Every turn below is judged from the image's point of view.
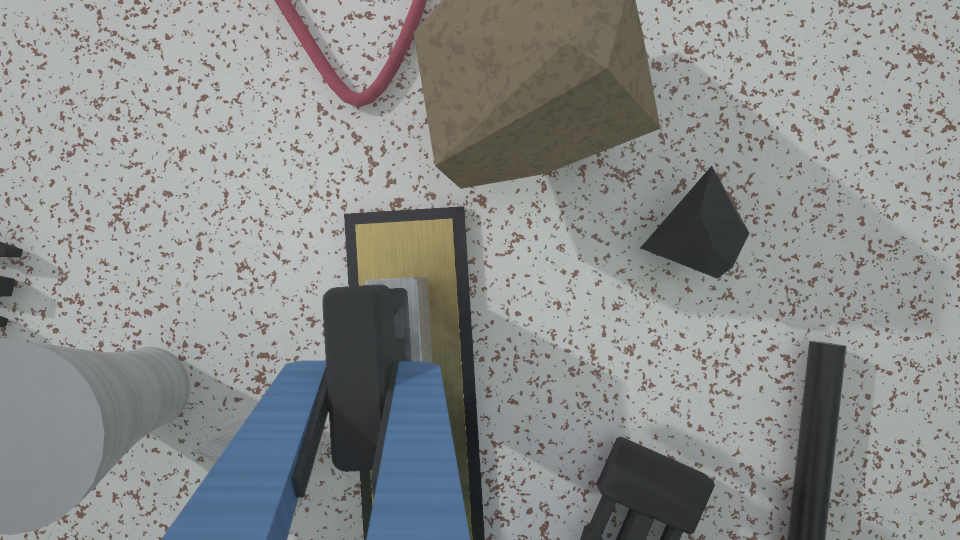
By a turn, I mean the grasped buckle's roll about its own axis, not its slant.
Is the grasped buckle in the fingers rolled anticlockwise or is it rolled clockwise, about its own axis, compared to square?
anticlockwise
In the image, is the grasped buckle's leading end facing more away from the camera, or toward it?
away
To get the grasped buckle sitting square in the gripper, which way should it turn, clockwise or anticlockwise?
clockwise
